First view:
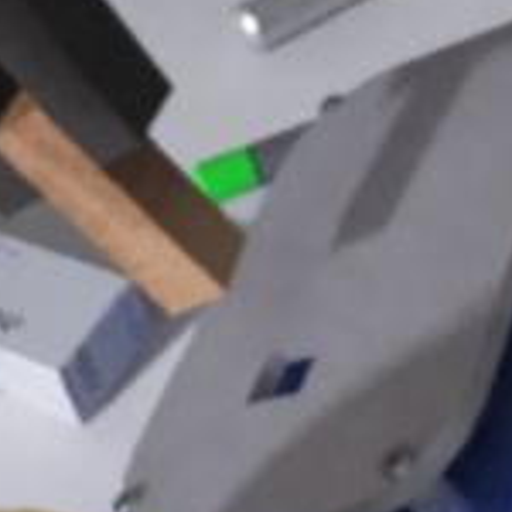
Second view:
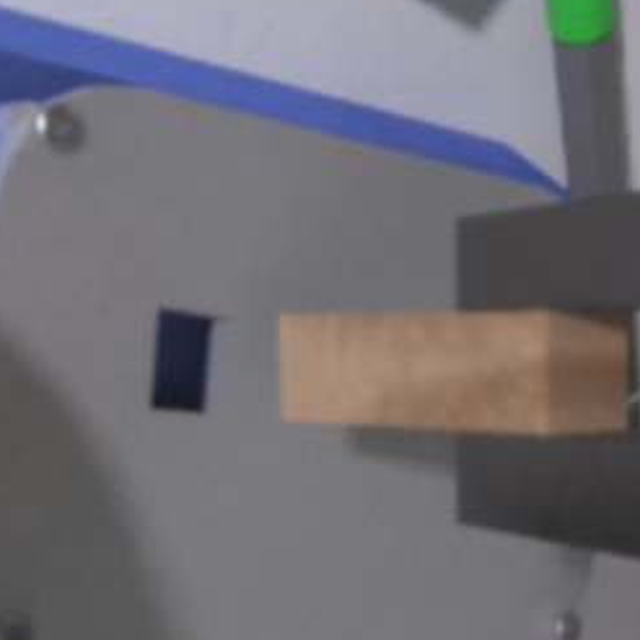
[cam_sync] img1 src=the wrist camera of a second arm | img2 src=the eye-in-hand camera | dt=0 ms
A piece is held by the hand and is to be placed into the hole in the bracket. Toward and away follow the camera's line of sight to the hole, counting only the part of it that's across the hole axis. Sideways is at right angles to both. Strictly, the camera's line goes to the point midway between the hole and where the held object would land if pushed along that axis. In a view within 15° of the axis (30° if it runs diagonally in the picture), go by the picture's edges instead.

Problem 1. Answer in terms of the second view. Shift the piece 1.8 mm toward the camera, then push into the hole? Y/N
No. Tilt the piece's back end 2.4° away from the camera, pivoting on its leading end. Twist it 6.2° clockwise, as seen from its back end. Then make that move, and slide it straight in.
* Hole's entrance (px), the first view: (285, 368)
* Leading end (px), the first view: (209, 276)
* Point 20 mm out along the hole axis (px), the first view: (180, 261)
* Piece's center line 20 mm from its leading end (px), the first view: (95, 163)
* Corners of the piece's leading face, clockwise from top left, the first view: (194, 259), (248, 236), (226, 293), (171, 315)
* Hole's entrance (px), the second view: (193, 362)
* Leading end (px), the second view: (319, 366)
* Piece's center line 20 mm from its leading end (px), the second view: (484, 369)
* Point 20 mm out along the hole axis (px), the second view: (341, 366)
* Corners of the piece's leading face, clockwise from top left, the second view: (280, 314), (357, 314), (357, 415), (280, 419)
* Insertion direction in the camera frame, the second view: [-0.68, -0.02, 0.73]
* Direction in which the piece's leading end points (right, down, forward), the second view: [-0.65, -0.02, 0.76]
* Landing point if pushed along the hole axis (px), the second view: (207, 363)
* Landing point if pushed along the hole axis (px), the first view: (289, 358)
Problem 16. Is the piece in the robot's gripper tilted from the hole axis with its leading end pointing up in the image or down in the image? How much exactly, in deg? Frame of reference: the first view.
1.9° up
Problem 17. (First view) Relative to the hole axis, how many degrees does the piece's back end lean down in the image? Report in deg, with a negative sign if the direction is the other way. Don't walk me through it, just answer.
1.9
